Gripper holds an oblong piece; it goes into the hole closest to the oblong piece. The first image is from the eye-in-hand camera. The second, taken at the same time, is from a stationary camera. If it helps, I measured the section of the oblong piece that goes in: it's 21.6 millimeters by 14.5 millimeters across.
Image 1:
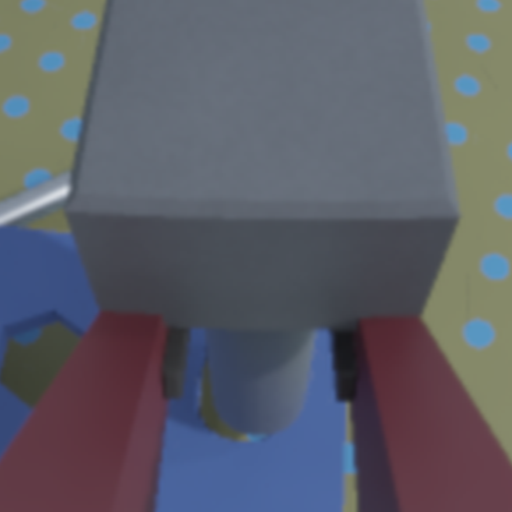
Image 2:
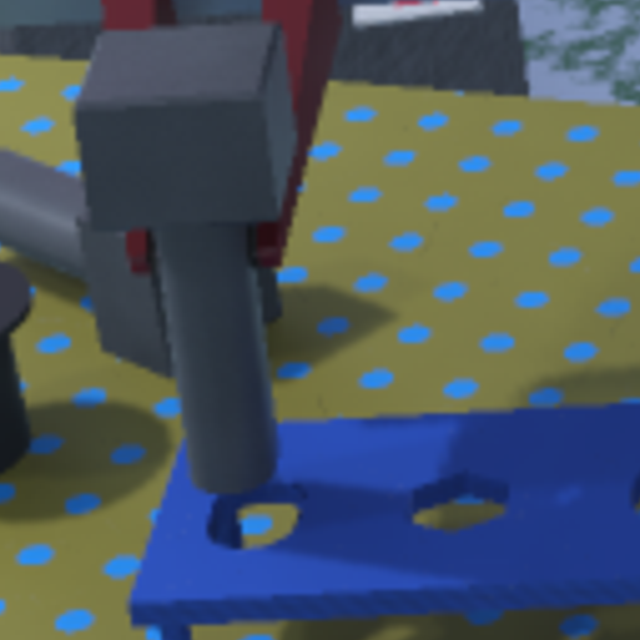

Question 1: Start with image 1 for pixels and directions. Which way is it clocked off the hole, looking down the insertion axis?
Counterclockwise

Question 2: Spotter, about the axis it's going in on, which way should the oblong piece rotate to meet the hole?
Clockwise

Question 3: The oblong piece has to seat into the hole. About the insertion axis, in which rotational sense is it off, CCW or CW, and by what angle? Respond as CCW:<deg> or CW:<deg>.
CCW:3

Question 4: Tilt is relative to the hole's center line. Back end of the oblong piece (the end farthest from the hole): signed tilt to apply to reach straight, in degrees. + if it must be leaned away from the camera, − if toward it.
2°

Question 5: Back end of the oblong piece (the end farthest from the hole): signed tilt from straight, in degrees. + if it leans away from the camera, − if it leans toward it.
-2°

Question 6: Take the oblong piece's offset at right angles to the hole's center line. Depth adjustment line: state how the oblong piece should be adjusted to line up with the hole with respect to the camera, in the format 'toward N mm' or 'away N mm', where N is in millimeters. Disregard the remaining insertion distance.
away 1.9 mm

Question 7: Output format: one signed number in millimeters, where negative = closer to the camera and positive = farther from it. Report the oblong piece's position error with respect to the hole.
-1.9

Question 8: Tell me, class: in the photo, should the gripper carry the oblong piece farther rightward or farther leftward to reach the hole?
It should carry it farther leftward.

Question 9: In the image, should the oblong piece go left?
Yes

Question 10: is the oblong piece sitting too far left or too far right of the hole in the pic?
too far right
